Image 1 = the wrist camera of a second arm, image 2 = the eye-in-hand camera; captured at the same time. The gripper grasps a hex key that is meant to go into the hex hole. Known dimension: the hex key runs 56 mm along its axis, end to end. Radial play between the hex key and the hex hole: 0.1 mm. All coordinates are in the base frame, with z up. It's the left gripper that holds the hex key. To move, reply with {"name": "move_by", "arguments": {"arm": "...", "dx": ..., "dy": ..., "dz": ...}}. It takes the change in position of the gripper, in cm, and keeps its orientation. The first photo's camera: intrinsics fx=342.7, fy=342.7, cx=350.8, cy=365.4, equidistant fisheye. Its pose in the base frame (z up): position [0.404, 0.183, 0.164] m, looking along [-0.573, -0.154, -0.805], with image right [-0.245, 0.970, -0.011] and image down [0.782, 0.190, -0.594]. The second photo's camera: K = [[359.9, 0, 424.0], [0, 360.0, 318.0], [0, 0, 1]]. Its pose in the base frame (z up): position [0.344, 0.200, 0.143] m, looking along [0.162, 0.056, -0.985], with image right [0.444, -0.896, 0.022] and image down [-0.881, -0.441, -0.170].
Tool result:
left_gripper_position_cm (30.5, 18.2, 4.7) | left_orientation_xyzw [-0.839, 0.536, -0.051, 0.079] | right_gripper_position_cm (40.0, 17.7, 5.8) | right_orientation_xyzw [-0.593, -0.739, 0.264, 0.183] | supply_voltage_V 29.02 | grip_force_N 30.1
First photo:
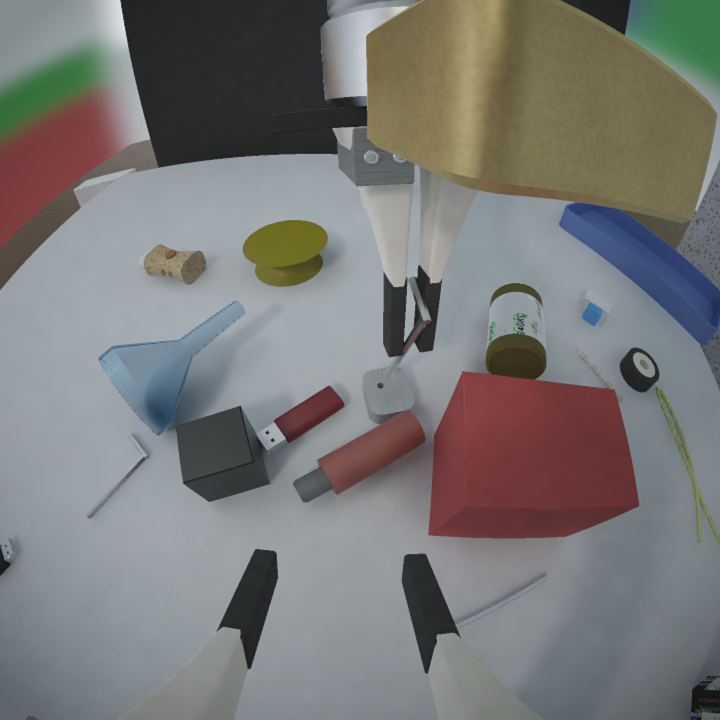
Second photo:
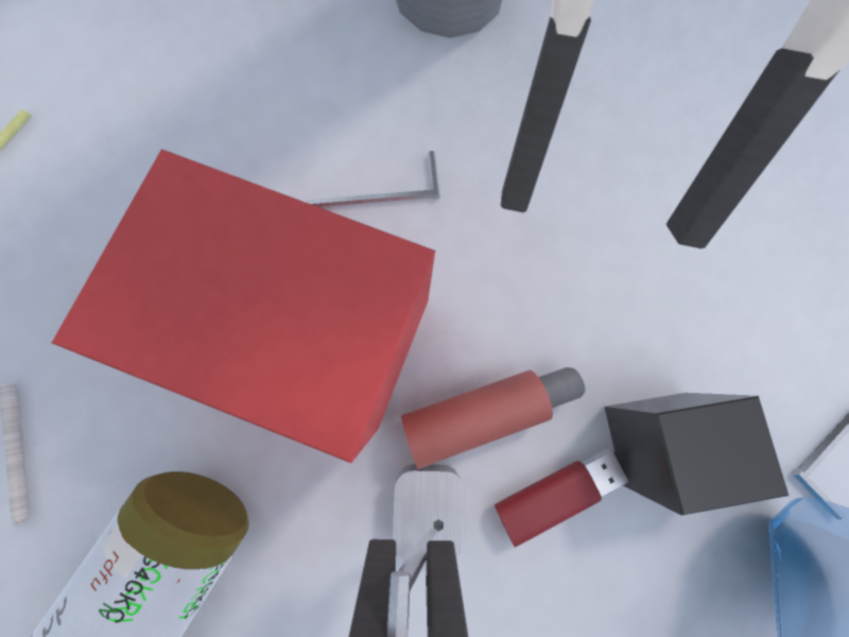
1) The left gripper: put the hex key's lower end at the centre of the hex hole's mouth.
{"name": "move_by", "arguments": {"arm": "left", "dx": 0.1, "dy": -0.3, "dz": -1.0}}
